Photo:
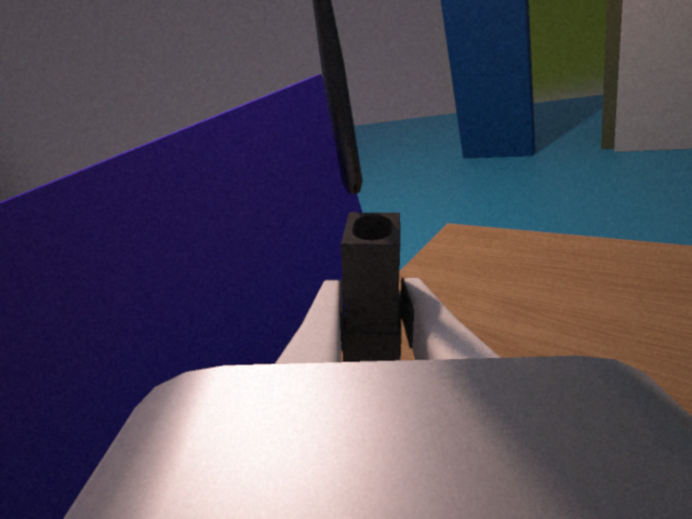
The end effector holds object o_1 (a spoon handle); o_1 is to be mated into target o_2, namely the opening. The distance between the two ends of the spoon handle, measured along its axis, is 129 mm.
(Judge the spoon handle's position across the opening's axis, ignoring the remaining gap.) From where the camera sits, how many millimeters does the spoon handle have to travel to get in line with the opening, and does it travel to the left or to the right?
6.4 mm, to the right
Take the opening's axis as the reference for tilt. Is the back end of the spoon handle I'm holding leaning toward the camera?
No.
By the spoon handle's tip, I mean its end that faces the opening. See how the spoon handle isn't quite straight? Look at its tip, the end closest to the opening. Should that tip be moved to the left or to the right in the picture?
Left
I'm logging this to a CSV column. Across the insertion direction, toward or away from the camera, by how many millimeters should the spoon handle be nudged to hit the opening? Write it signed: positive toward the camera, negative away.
23.0
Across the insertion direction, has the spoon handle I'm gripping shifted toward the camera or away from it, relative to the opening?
It has shifted away from the camera.
